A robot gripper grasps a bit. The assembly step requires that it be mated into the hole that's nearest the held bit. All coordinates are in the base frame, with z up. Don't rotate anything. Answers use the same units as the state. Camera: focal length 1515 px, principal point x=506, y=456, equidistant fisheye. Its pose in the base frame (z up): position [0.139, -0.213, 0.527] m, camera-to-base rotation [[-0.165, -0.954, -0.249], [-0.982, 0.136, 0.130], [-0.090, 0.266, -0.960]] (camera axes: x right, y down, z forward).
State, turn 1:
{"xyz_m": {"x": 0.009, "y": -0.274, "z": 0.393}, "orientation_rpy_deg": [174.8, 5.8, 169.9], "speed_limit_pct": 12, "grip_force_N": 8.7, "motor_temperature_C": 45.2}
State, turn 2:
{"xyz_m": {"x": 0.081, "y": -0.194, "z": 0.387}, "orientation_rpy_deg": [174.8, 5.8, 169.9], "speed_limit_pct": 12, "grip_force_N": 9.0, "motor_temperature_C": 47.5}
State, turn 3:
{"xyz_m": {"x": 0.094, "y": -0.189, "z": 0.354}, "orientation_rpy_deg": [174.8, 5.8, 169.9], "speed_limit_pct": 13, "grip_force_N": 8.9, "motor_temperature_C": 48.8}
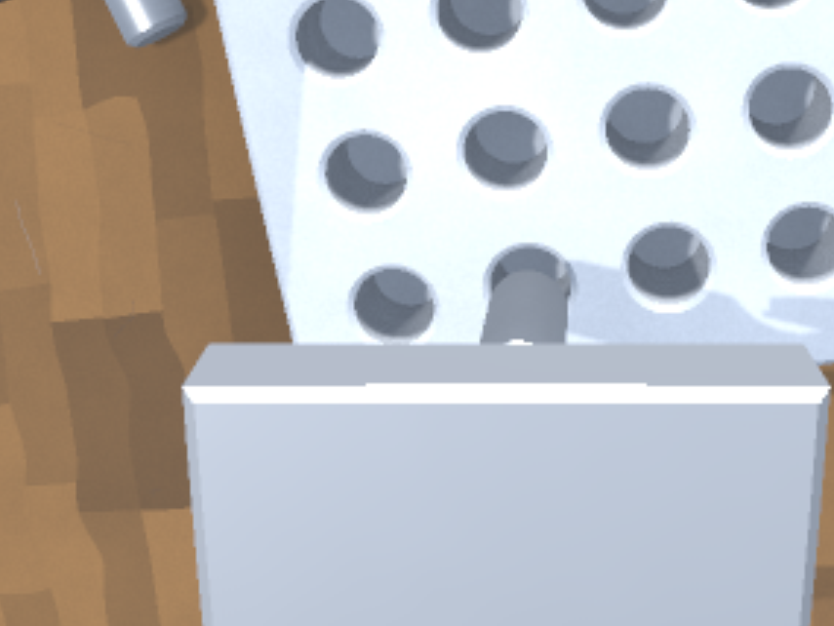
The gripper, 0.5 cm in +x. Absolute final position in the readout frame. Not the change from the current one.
{"x": 0.099, "y": -0.189, "z": 0.354}
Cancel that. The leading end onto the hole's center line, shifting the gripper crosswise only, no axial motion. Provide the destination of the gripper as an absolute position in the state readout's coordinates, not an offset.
{"x": 0.093, "y": -0.188, "z": 0.354}
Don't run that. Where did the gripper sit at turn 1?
{"x": 0.009, "y": -0.274, "z": 0.393}
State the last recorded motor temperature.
48.8 C
